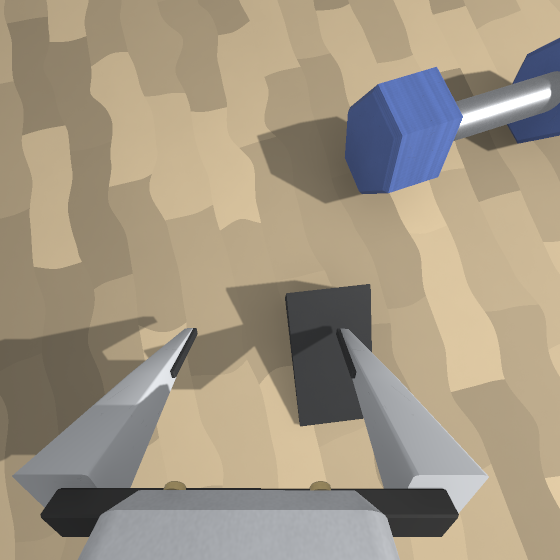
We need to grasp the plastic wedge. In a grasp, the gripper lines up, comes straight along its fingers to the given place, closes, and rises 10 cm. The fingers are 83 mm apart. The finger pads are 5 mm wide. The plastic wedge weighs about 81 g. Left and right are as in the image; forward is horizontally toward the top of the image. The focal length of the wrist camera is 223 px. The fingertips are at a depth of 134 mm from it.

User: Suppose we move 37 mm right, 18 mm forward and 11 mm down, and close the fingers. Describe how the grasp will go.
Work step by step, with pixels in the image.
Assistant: Open fingertips: (261, 301) and (386, 301)
Their height above the table: 21 mm
Way in: clear.
The fingers overlap it by 14 mm from their tips.
Width at the pads: 51 mm
Once gripped, the pads press on it about 5° from head-on.
Weight: about 81 g
Center of mass: (327, 338)
The pads can hold that.
Answer: It's held firmly, and lifts cleanly.
